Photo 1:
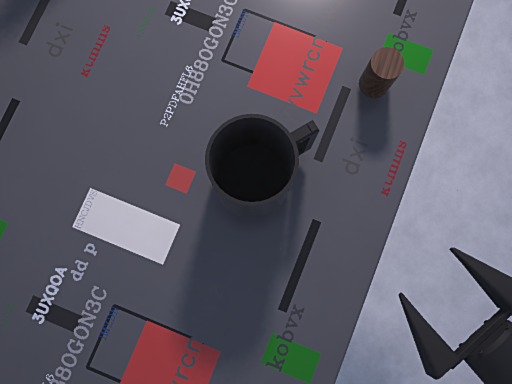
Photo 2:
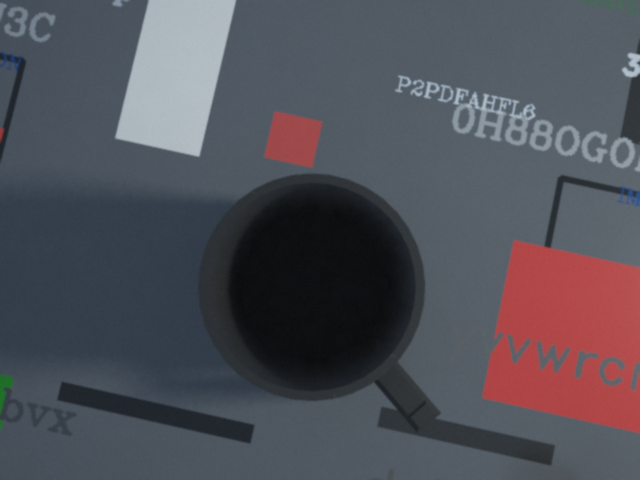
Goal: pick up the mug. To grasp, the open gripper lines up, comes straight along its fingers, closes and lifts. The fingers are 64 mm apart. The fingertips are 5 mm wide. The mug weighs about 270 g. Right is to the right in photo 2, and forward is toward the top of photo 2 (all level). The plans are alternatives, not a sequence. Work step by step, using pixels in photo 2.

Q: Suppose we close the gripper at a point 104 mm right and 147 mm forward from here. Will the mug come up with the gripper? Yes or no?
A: Open fingertips: [339, 314] and [449, 409]
Their height above the table: 54 mm
Way in: a finger hits the mug at [281, 373].
Answer: No

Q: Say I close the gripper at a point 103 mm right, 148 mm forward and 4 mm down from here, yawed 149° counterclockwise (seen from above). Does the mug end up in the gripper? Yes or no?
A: Open fingertips: [367, 291] and [413, 428]
Their height above the table: 50 mm
Way in: a finger hits the mug at [403, 273].
Answer: No
